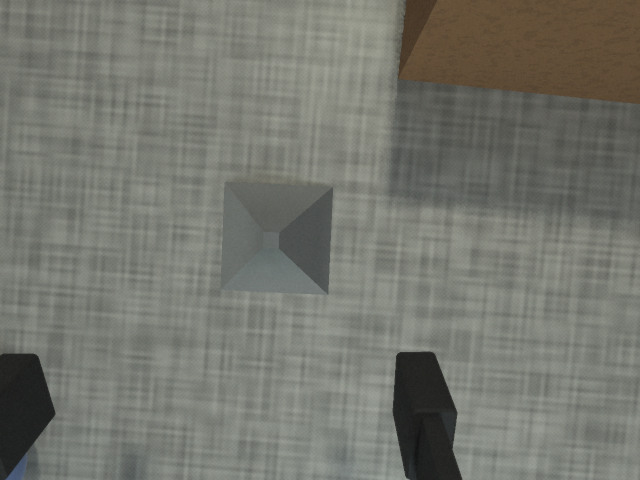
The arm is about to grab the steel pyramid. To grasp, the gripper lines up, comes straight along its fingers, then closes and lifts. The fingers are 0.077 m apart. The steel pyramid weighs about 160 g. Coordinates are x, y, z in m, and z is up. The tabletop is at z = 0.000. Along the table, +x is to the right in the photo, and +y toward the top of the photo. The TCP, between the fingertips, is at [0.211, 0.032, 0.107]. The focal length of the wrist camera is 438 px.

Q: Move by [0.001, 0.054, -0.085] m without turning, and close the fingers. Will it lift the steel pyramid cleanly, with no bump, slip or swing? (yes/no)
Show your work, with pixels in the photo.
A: Open fingertips: [177, 180] and [363, 179]
Their height above the table: 0.021 m
Way in: clear.
Between the pads: nothing. They close 0.010 m to the side of it.
Answer: no
